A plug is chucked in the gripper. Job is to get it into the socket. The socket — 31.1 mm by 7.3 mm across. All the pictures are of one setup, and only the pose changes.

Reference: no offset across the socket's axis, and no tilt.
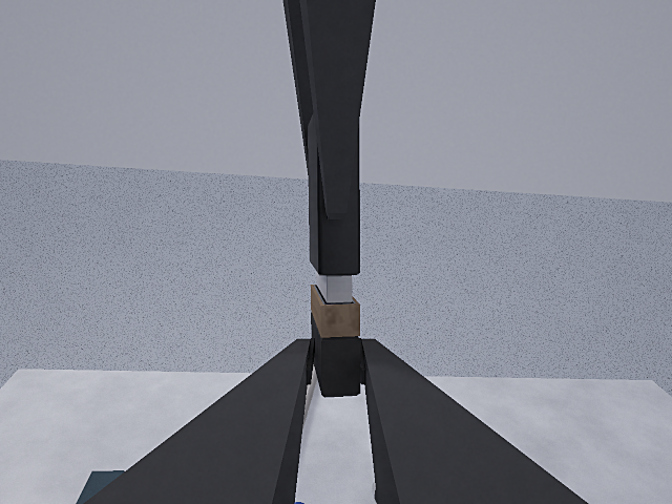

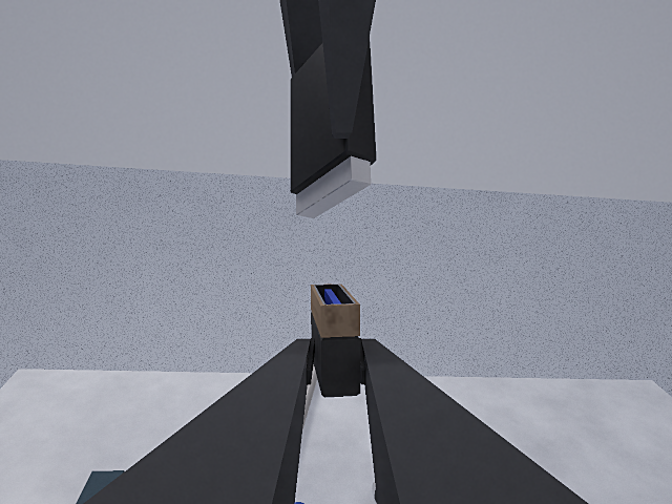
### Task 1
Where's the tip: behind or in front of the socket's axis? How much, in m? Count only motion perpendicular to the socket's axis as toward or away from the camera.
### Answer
0.0055 m behind
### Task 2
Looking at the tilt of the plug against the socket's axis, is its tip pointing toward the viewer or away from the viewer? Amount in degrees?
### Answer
22° toward
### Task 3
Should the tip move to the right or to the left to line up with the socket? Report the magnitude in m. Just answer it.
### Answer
0.0002 m right
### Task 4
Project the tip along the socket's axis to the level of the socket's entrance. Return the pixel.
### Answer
(331, 290)
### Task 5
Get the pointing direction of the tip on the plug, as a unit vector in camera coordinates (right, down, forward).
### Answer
[0.03, 0.96, -0.28]

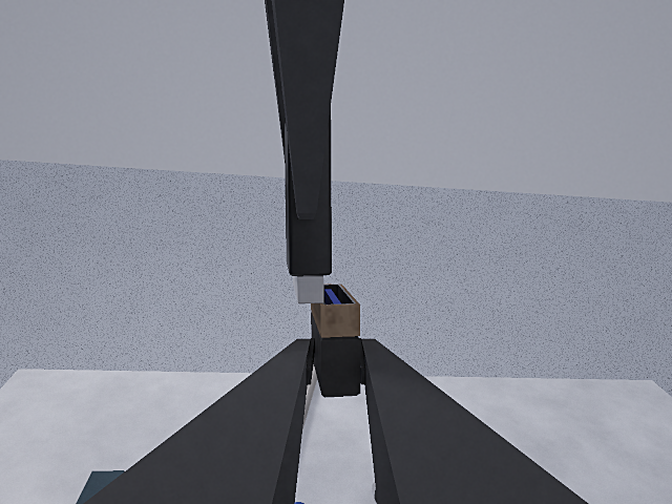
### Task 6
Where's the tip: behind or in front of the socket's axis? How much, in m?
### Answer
0.0006 m in front
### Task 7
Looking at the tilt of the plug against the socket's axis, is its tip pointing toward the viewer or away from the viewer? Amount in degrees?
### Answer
0°
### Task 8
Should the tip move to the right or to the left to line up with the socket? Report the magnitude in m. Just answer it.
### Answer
0.0073 m right
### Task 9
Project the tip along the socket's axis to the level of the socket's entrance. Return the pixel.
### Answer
(306, 294)
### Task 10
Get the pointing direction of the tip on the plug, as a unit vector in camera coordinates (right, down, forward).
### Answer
[0.00, 1.00, 0.09]

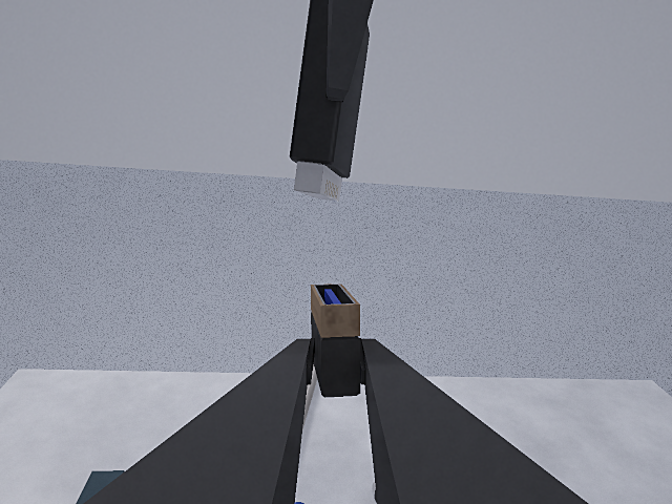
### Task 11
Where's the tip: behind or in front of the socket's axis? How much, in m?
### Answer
0.0061 m in front
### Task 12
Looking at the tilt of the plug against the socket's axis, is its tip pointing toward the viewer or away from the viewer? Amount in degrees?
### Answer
1° toward
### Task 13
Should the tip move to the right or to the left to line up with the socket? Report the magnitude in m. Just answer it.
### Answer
0.0034 m right
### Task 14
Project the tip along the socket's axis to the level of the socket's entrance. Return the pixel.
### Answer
(320, 297)
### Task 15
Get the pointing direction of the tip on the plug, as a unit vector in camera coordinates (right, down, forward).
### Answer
[-0.14, 0.99, 0.07]

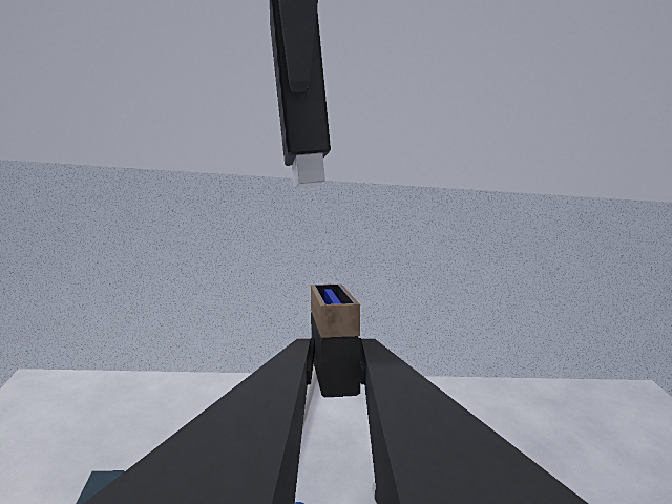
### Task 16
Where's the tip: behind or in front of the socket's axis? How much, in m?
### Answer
0.0007 m in front
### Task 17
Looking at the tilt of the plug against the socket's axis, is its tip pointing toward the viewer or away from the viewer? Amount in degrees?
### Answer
1° away
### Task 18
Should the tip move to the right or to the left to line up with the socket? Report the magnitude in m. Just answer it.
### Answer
0.0065 m right
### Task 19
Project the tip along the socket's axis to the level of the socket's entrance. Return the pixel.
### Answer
(309, 294)
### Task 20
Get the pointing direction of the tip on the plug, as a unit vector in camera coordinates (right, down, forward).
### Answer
[0.10, 0.99, 0.10]

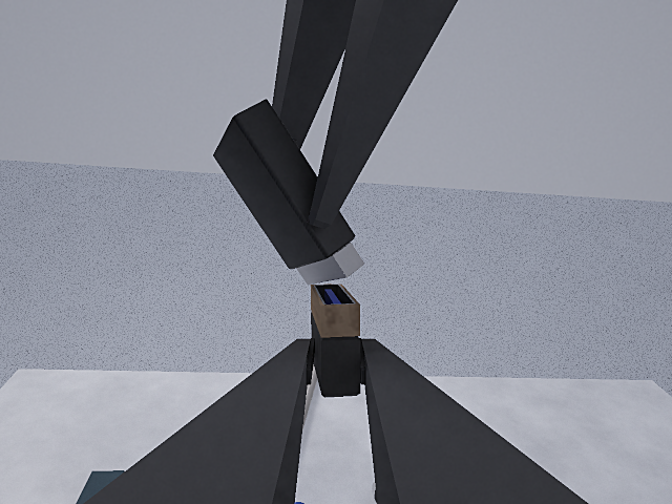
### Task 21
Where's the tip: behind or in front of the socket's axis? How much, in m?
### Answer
0.0025 m behind
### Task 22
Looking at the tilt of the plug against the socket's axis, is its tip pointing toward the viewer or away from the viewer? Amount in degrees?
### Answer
3° away
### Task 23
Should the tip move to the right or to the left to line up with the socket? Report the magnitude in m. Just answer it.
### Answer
0.0004 m left
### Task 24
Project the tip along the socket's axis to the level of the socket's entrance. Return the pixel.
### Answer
(333, 291)
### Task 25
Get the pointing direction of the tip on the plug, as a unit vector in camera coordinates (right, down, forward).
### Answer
[0.54, 0.83, 0.12]

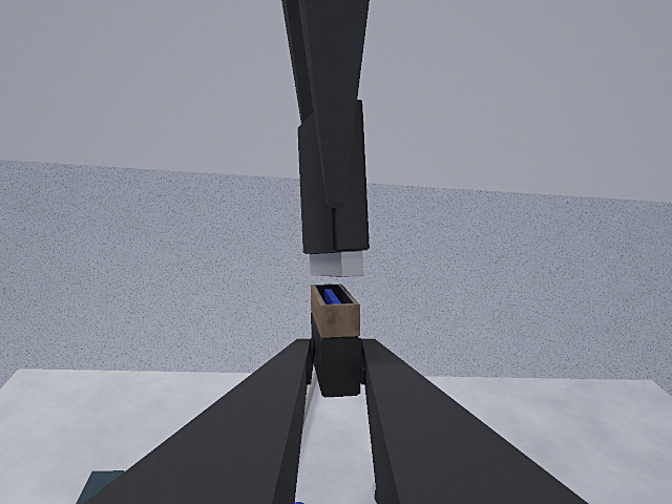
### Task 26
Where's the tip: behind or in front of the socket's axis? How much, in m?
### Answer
0.0100 m behind
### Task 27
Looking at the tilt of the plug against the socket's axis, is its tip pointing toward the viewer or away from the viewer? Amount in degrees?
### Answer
6° toward
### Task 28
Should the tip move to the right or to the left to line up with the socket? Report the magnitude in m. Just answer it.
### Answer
0.0007 m left
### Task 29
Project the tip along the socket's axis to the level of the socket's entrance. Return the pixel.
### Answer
(334, 287)
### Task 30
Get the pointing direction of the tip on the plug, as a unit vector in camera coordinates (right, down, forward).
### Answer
[0.05, 1.00, -0.01]

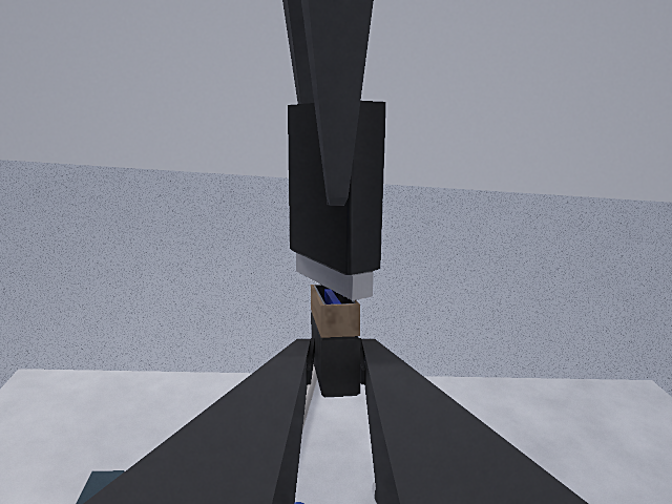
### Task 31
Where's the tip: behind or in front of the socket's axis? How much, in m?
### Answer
0.0000 m
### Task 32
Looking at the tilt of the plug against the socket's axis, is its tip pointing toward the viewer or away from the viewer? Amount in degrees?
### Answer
9° away
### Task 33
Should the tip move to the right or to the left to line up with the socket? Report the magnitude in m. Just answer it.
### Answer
0.0002 m right
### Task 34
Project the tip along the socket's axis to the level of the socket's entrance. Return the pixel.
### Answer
(331, 293)
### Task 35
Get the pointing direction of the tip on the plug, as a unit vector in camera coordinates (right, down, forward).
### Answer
[-0.01, 0.97, 0.25]
